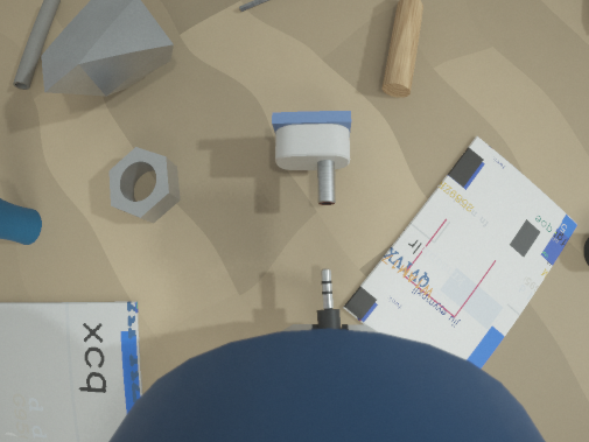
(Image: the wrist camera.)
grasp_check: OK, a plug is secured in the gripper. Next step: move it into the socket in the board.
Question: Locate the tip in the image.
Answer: x=325, y=268
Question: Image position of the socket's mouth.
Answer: x=326, y=203
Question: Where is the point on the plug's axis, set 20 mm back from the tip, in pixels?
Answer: x=329, y=327
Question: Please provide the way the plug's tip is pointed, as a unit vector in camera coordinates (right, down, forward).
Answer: [-0.06, -0.99, 0.09]
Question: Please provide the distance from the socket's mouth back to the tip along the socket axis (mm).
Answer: 22.8 mm
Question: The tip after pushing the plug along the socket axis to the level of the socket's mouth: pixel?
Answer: x=324, y=203
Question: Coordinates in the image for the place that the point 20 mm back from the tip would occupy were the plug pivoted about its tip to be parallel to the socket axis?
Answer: x=326, y=327
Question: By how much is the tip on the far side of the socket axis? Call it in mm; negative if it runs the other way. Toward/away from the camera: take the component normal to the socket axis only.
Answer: +0.4
